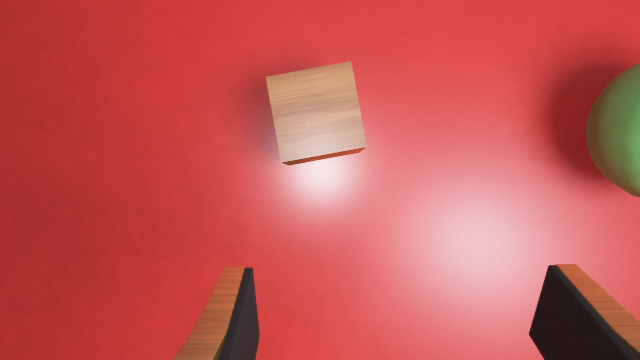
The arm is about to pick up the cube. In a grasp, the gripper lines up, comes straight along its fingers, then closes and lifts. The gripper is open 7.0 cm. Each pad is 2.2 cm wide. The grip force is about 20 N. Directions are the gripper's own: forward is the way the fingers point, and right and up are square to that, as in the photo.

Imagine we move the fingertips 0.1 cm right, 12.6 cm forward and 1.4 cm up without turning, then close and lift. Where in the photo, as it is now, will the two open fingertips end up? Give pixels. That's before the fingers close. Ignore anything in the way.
(291, 113) and (425, 111)

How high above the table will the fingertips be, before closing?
1.6 cm

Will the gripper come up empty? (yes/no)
yes
